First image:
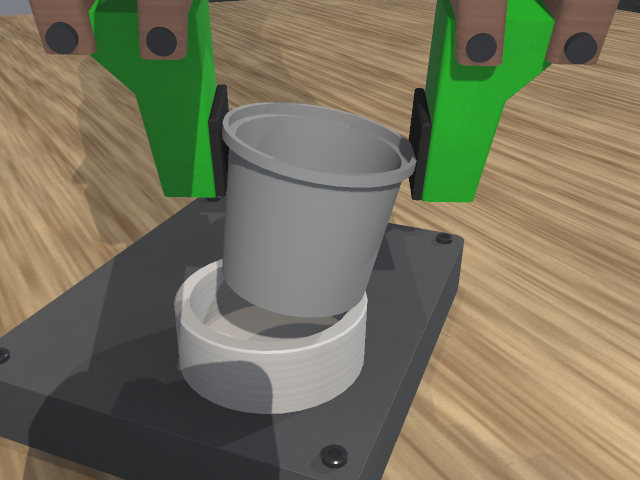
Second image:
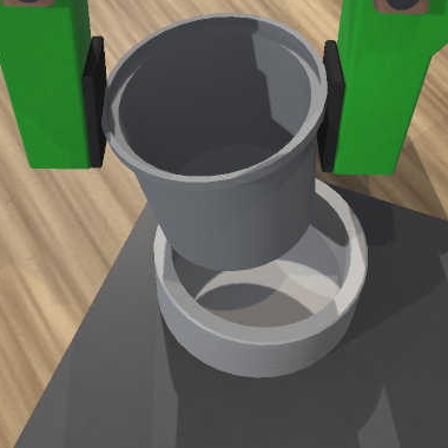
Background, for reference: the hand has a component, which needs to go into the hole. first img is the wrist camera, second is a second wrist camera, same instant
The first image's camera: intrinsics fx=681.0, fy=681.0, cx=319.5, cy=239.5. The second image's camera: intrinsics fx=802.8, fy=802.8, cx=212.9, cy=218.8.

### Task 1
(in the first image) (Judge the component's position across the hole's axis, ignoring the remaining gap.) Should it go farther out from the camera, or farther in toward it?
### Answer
Farther out from the camera, 4.7 mm.

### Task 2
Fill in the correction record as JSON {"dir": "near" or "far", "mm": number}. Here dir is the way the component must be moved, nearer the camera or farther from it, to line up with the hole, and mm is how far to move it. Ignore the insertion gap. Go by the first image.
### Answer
{"dir": "far", "mm": 4.7}

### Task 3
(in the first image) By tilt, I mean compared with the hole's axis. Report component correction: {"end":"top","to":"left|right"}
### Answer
{"end":"top","to":"left"}

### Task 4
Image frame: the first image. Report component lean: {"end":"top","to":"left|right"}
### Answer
{"end":"top","to":"right"}

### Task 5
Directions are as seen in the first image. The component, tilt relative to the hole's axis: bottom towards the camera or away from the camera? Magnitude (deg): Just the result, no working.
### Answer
1° away

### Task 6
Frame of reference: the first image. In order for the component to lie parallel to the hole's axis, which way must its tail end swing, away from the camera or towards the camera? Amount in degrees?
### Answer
1° away

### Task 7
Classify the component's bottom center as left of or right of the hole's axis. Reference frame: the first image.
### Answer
right
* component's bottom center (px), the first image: (294, 275)
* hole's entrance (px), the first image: (271, 294)
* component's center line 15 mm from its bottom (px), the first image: (307, 208)
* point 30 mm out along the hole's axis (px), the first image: (269, 160)
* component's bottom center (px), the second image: (236, 204)
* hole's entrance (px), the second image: (261, 246)
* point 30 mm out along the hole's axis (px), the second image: (272, 144)
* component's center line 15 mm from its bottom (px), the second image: (224, 152)
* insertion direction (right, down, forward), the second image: [-0.01, 0.56, 0.83]
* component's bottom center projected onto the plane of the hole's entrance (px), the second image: (234, 226)
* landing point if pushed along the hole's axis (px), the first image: (294, 306)
